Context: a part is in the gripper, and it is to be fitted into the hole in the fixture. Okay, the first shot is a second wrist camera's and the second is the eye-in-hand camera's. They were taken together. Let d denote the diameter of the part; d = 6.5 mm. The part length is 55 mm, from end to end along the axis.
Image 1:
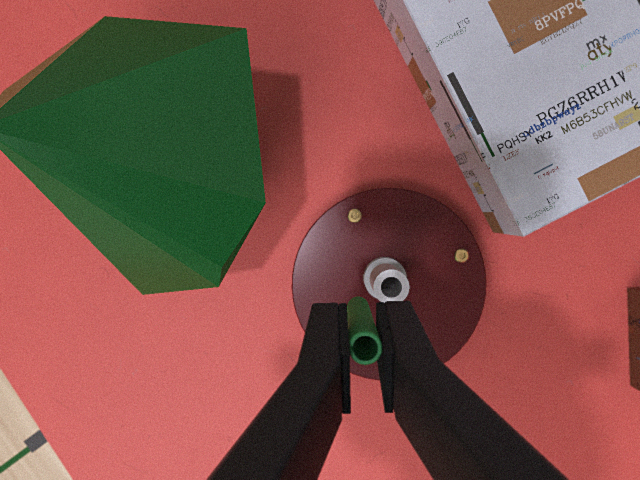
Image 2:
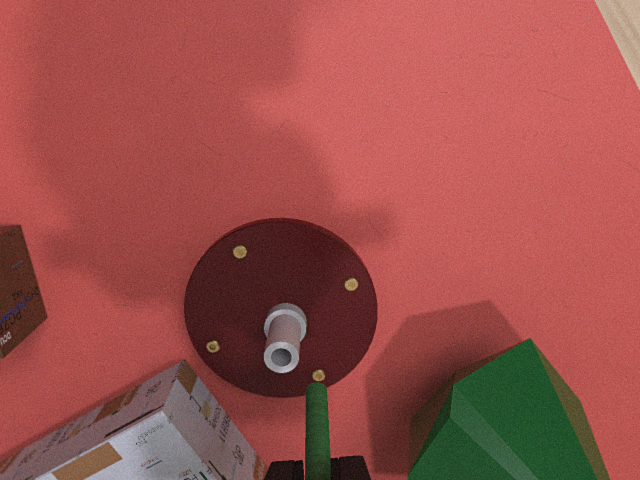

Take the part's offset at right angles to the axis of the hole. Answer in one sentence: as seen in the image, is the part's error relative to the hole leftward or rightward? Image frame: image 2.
Its error is rightward.

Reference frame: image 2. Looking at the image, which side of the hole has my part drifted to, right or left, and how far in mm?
Right, 12.0 mm

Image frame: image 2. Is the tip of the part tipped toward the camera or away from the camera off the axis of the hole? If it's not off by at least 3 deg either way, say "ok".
ok

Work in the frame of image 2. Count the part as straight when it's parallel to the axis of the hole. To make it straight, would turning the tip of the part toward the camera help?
No

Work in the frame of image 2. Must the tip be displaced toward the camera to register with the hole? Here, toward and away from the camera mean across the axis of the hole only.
No

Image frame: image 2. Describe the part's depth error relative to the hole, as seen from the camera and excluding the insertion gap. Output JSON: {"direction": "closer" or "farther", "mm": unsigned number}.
{"direction": "closer", "mm": 4.0}

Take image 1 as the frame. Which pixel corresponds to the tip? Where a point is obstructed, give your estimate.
(358, 307)

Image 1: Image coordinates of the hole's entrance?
(391, 287)

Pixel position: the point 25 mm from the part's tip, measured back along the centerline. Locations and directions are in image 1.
(360, 321)

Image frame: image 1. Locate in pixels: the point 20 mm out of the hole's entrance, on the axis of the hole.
(398, 296)

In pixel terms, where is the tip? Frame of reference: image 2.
(316, 391)

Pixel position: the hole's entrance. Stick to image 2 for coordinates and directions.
(281, 357)

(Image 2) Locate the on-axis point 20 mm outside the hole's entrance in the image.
(277, 390)

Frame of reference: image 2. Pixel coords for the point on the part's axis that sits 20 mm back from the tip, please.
(317, 436)

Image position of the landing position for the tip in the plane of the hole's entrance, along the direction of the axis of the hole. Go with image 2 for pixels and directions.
(316, 349)

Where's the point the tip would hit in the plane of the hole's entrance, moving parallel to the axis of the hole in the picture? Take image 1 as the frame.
(354, 294)
